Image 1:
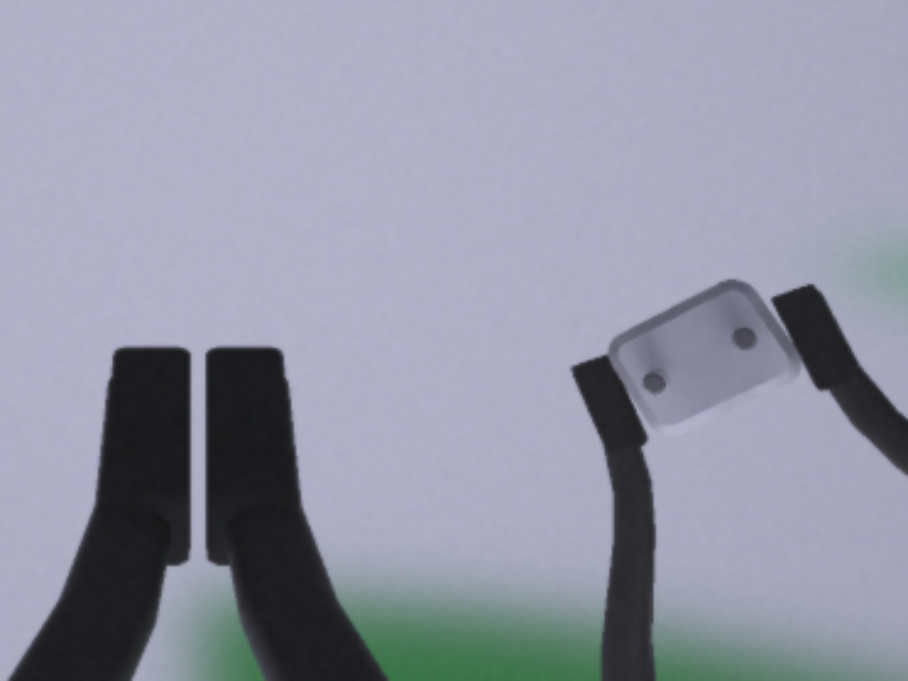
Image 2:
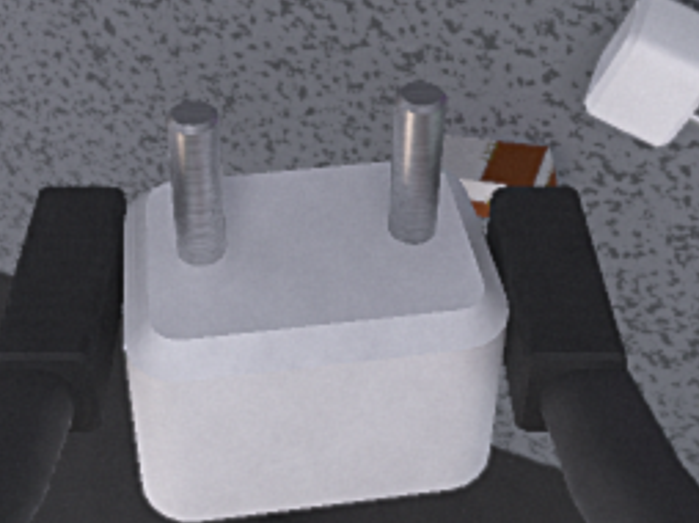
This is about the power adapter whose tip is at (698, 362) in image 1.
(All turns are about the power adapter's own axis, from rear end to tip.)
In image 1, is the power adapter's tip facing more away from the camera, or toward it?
toward

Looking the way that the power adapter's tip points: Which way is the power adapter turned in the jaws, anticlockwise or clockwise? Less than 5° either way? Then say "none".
clockwise
